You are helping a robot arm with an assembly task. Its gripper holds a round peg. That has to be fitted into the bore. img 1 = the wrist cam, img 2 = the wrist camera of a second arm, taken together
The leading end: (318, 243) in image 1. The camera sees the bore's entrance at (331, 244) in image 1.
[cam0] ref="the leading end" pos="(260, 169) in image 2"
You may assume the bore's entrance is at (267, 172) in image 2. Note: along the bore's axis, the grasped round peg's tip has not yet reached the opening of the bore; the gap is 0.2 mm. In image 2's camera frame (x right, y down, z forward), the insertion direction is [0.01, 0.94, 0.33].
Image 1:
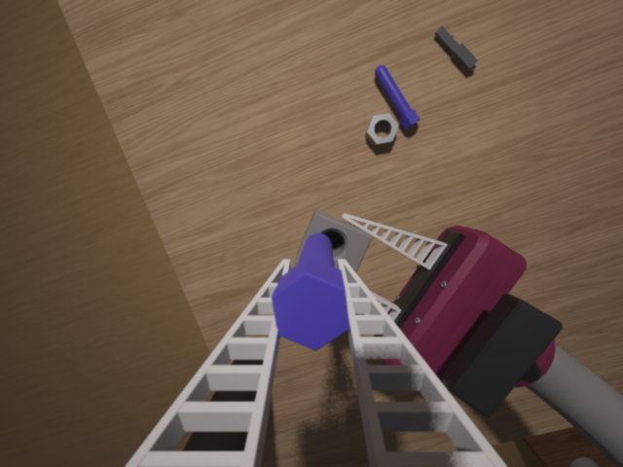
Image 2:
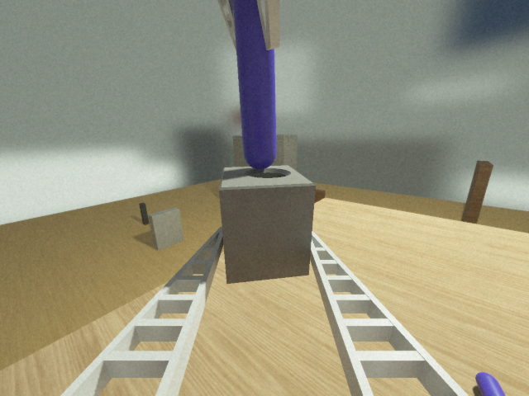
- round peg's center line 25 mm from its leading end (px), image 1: (317, 253)
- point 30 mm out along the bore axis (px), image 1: (335, 256)
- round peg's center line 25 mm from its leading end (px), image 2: (258, 118)
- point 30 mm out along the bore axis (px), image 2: (267, 106)
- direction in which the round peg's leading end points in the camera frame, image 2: [0.04, 0.95, 0.30]
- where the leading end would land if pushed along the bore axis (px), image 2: (260, 169)
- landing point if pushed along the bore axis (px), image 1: (318, 243)
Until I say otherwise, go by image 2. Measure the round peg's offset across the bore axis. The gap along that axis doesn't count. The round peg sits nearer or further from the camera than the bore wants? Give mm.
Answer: Further, 7.9 mm.
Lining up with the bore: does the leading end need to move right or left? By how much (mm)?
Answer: 3.7 mm right
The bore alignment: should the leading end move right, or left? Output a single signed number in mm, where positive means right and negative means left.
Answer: 3.7
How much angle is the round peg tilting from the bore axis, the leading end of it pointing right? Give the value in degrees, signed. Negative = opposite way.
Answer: 2
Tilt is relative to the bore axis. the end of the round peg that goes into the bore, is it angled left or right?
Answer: right
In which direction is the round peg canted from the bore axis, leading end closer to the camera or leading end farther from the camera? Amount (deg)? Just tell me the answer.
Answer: 2° closer
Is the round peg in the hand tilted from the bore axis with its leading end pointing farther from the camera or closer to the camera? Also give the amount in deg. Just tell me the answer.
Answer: 2° closer
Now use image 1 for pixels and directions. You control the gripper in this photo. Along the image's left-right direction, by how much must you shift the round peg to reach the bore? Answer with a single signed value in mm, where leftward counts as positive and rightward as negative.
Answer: -8.7 mm
